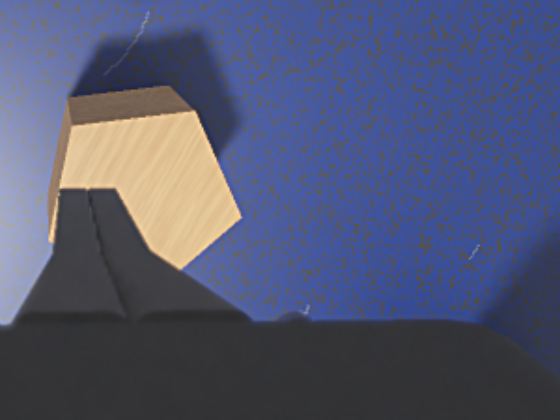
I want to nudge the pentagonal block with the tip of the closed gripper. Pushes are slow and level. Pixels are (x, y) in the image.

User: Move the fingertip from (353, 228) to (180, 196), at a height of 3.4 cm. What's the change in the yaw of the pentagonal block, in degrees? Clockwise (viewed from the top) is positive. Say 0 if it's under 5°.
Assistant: 0
